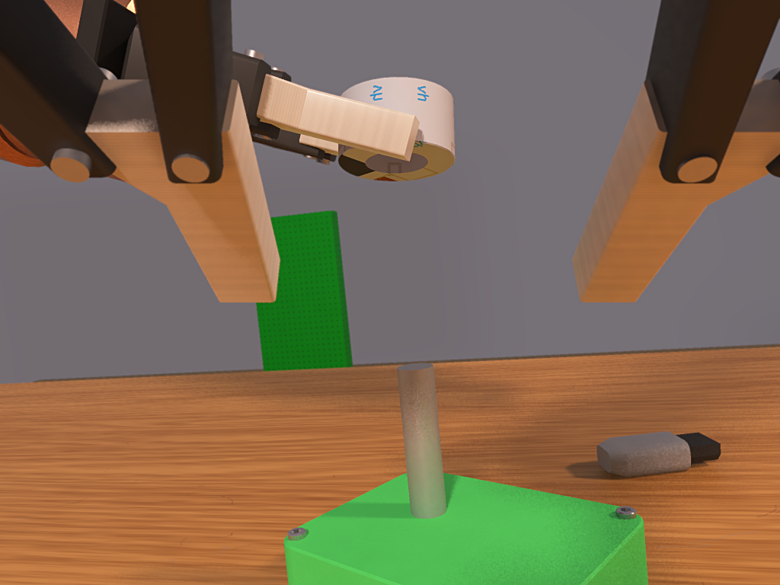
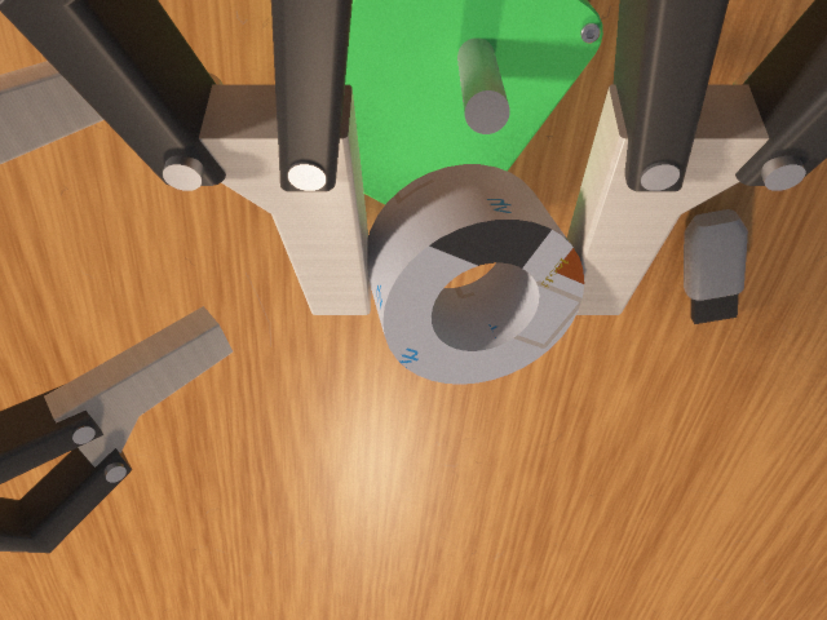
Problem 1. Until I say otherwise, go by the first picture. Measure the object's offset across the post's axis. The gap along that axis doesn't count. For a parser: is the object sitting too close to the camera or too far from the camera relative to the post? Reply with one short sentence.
It is too close to the camera.
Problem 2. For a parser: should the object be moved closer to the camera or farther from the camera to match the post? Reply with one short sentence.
It should be moved farther from the camera.
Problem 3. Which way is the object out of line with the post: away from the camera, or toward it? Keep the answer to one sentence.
It is out of line toward the camera.
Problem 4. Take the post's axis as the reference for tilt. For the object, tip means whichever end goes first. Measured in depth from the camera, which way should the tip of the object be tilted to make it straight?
Away from the camera
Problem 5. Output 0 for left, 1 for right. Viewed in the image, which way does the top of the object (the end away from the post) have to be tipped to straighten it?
0
